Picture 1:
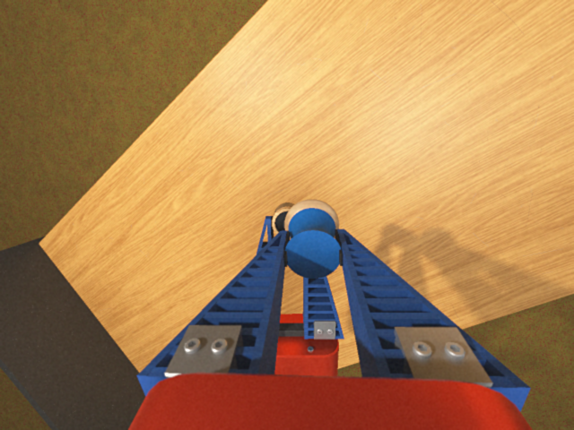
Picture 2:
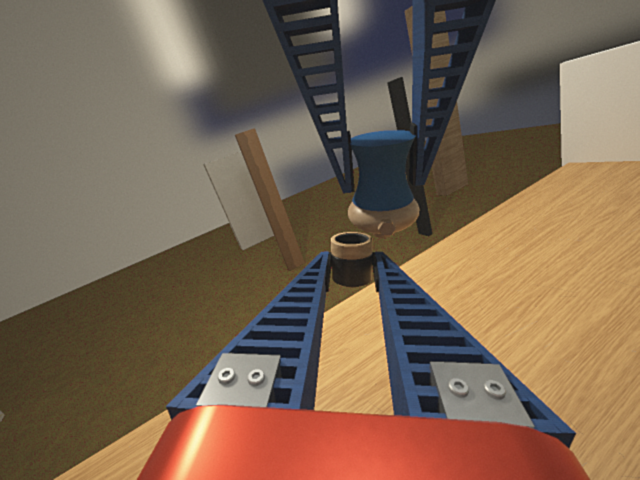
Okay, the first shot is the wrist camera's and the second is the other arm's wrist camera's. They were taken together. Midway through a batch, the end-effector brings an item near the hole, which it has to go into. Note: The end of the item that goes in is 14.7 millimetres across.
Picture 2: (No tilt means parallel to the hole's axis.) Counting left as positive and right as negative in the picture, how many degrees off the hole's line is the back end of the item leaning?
3°

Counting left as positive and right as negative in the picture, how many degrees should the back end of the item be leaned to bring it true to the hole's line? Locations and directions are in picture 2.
-3°

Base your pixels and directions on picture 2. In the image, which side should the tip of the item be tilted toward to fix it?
Left

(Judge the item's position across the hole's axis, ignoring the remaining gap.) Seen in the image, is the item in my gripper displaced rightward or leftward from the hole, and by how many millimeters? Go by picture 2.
Rightward, 16.7 mm

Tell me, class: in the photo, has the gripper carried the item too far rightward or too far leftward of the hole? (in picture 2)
It has carried it too far rightward.

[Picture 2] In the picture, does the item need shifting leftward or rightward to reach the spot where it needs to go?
It needs shifting leftward.

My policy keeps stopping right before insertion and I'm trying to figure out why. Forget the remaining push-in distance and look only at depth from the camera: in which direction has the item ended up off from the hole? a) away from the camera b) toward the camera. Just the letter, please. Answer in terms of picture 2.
a

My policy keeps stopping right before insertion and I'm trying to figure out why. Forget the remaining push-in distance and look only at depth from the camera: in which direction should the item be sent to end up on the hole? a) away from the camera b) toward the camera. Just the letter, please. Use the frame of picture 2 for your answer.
b

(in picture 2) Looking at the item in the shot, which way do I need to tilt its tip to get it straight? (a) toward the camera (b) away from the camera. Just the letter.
a

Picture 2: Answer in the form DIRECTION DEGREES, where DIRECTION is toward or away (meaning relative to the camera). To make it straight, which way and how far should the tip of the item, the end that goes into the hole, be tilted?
toward 11
